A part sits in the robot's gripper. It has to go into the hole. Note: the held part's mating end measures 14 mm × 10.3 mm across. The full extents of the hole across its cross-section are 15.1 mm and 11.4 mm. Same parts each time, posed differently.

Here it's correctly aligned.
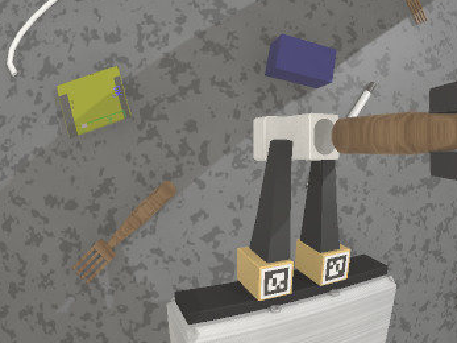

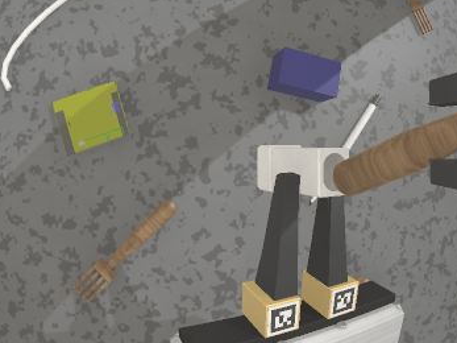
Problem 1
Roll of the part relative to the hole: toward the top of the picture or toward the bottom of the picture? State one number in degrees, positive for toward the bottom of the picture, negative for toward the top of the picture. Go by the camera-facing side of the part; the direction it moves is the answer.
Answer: +19

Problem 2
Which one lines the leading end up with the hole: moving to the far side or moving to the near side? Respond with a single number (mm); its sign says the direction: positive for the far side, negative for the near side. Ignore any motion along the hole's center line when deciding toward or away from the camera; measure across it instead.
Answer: -1.9
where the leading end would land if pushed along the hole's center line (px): [337, 181]

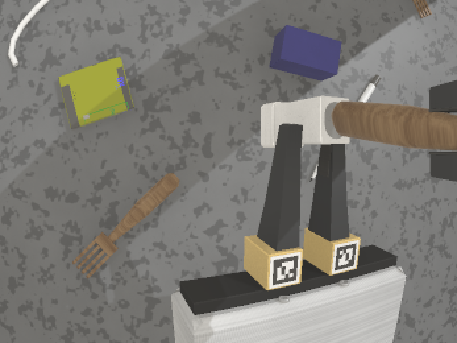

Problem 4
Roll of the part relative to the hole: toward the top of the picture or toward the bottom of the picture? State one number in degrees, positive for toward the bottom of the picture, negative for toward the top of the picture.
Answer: +21

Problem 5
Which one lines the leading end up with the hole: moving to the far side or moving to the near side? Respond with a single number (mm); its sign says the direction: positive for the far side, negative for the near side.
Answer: +1.4
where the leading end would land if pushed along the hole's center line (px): [333, 118]

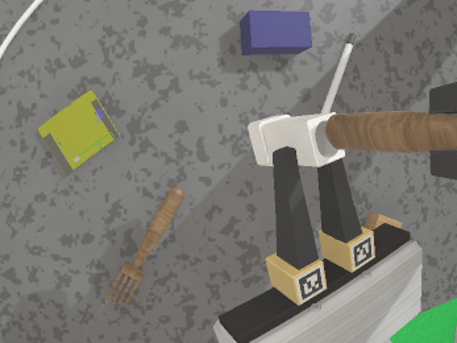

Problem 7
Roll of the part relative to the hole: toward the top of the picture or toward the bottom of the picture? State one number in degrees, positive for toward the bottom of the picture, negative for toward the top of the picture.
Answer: +11

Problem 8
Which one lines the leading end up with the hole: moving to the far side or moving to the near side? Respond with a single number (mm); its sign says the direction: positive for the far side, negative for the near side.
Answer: +0.7
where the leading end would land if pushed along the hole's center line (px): [326, 132]
